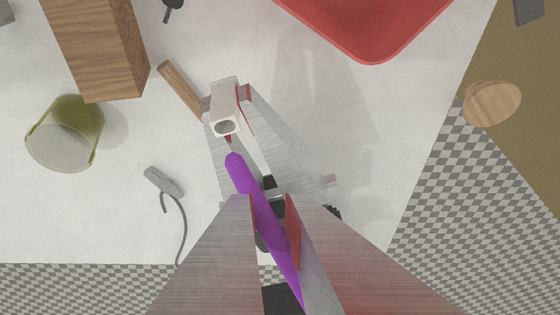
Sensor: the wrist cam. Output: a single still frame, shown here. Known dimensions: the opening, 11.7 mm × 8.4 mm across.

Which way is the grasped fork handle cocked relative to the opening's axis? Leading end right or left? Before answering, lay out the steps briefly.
Leading end at [230, 156]
50 mm back along its center line: [275, 239]
If it were straight, that would be at [230, 244]
The difference has a component of 45.5 px right
At about 2.62 px/mm, that's 45.5 / 2.62 = 17.4 mm
Its tail end leans asin(17.4 / 50) = 20° that way, so its leading end points left
Answer: Left

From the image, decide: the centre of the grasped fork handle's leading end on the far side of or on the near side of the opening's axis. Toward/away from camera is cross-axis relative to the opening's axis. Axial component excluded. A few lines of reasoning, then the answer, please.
Leading end at [230, 156], opening at [225, 127]
Gap along the axis ≈ 24.4 mm
Pushed straight in, it lands at [230, 124]
Its miss has a component of 2.4 px to the near side
Scale that way ≈ 1.51 px/mm
Offset = 2.4 / 1.51 = 1.6 mm
Answer: Near side

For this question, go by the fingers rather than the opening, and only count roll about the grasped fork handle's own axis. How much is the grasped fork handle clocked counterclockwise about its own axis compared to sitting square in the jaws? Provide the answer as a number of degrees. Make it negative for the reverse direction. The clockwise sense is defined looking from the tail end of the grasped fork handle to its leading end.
+25
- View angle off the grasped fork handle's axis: 47°
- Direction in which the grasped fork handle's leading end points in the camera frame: [-0.35, -0.62, 0.70]
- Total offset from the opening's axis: 3.4 mm
